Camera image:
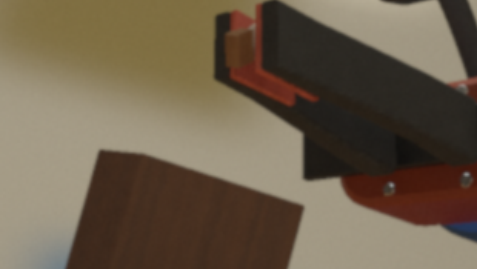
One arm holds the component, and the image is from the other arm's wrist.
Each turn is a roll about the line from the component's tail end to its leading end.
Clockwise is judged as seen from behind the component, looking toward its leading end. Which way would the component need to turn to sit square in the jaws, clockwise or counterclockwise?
clockwise

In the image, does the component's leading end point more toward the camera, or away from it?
toward
